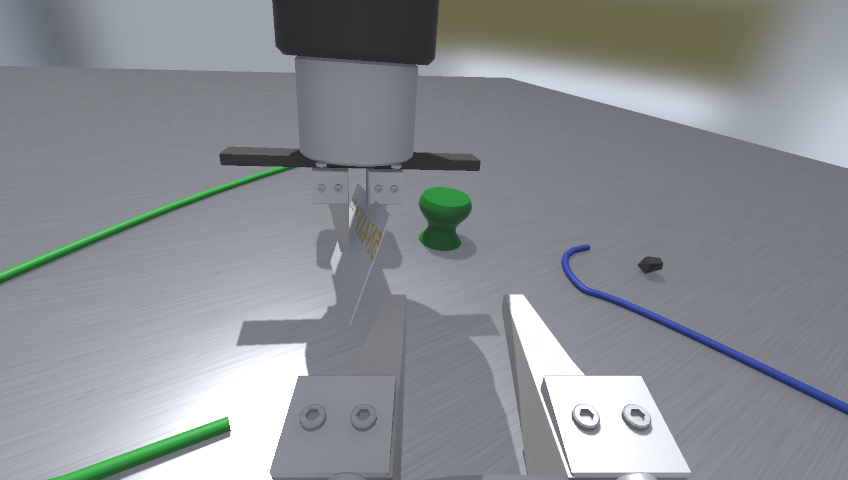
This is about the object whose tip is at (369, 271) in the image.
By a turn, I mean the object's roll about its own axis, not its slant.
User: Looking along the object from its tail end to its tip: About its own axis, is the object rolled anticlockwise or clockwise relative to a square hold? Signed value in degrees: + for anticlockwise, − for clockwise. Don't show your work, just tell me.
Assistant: 19
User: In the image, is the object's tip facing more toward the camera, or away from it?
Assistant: Toward
